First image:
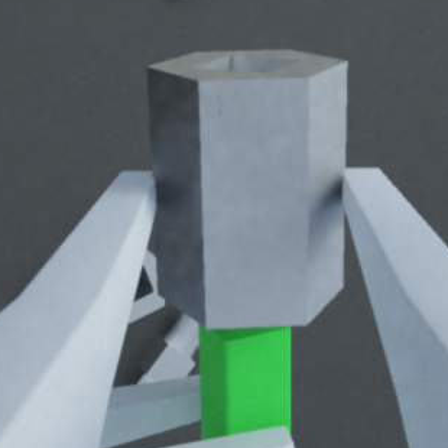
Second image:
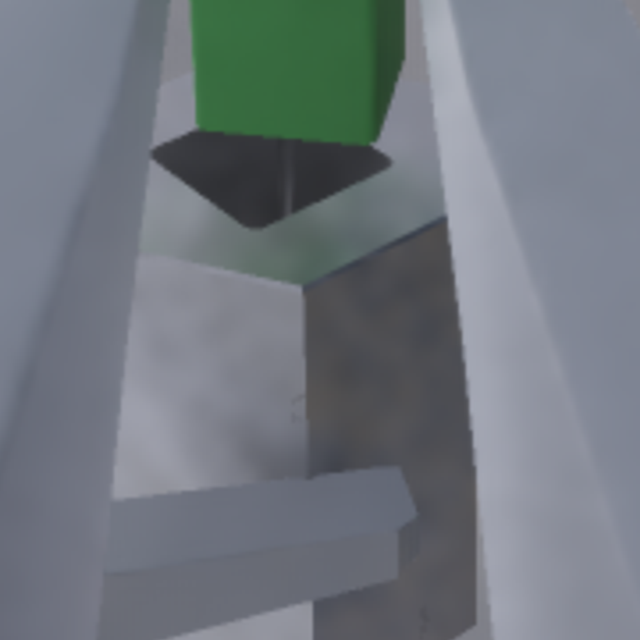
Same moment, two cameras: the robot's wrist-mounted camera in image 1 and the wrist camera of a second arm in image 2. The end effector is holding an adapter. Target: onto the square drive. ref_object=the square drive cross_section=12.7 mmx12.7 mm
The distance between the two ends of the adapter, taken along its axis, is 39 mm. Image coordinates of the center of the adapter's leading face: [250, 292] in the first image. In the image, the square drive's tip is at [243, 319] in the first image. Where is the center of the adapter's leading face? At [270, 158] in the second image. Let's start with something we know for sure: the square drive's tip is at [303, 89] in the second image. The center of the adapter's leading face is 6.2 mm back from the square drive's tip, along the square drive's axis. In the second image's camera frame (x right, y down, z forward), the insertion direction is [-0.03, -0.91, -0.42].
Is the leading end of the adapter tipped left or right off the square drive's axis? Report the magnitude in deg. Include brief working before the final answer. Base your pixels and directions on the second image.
Leading end at [270, 158]
20 mm back along its center line: [278, 381]
If it were straight, that would be at [278, 381]
The difference has a component of 0.8 px left
At about 13.25 px/mm, that's 0.8 / 13.25 = 0.1 mm
Its tail end leans asin(0.1 / 20) = 0° that way
Final answer: 0 degrees
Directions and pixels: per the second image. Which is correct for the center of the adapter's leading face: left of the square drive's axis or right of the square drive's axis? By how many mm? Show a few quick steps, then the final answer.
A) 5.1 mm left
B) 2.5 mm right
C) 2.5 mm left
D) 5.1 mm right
Leading end at [270, 158], square drive at [303, 89]
Gap along the axis ≈ 6.2 mm
Pushed straight on, it lands at [267, 84]
Its miss has a component of 36.0 px left
Scale that way ≈ 14.23 px/mm
Offset = 36.0 / 14.23 = 2.5 mm
Final answer: C
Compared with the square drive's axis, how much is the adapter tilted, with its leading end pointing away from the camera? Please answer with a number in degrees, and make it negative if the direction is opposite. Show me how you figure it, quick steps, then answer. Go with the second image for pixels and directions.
Leading end at [270, 158]
20 mm back along its center line: [278, 381]
If it were straight, that would be at [278, 381]
The difference has a component of 0.1 px closer to the camera
At about 8.55 px/mm, that's 0.1 / 8.55 = 0.0 mm
Its tail end leans asin(0.0 / 20) = 0° that way
Final answer: 0
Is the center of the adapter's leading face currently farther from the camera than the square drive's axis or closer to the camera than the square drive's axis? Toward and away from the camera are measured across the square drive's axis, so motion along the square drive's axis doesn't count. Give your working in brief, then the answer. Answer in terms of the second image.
The second image: leading end at [270, 158], square drive at [303, 89]
The first image: leading end at [250, 292], square drive at [243, 319]
Let g be the gap along the axis, d the offset away from the second image's camera, and s the offset to the right in the second image
s ≈ -2.5 mm
In the second image it looks 4.8 mm out along the axis: 0.85 g - 0.52 d = 4.8
In the first image it looks 1.3 mm across the axis (right is positive): 0.98 d - 0.18 s = 1.3
Solving: g = 6.2 mm, d = 0.9 mm
Final answer: farther
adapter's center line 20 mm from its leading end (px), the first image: [248, 179]
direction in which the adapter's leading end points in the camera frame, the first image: [0.02, 0.95, 0.30]
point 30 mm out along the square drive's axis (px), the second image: [313, 428]
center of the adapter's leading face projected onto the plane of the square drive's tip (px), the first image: [250, 325]
